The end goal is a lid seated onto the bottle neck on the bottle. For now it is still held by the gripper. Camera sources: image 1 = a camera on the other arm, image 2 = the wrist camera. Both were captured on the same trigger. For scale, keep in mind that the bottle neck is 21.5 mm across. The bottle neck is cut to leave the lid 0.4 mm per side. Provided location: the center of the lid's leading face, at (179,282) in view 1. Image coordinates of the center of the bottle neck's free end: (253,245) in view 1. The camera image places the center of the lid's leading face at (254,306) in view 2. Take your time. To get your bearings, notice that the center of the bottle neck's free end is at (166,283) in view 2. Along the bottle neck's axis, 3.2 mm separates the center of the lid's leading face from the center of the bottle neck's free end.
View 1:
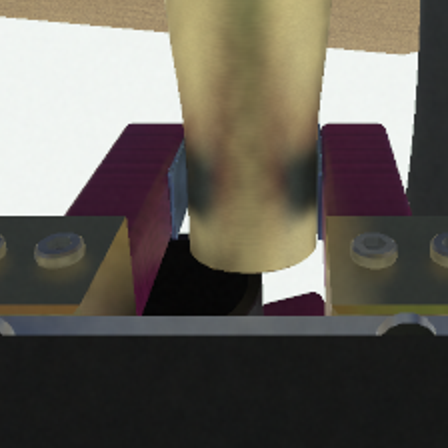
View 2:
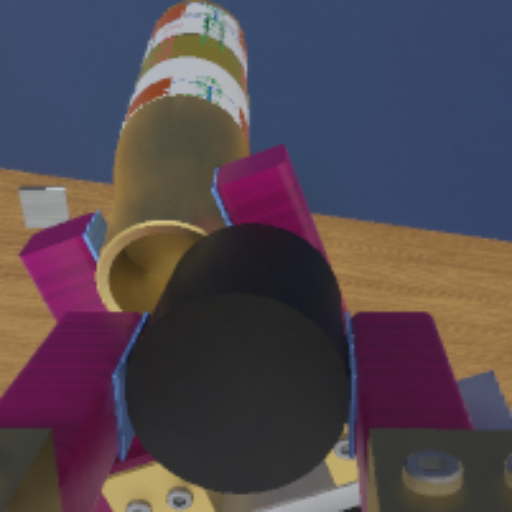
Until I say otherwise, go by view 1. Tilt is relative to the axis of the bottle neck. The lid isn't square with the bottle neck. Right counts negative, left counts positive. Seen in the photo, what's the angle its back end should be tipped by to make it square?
2°
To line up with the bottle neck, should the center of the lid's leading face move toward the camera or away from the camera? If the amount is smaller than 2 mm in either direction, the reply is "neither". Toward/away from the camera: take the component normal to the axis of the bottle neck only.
Away
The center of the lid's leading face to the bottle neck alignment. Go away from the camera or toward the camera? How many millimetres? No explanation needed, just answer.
Away, 5 mm
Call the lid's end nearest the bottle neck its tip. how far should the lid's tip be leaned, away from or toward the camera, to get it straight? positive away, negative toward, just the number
+13°
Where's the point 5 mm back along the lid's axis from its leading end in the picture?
(181,306)
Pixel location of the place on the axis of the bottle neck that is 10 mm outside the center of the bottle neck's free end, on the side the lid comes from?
(254,298)
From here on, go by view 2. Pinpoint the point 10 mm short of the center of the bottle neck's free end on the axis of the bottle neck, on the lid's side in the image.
(161,319)
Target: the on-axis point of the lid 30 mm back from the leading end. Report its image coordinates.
(237,396)
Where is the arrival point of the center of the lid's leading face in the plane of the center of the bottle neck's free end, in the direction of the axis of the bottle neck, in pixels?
(253,295)
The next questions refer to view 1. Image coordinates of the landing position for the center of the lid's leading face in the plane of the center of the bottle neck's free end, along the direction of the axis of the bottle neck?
(178,264)
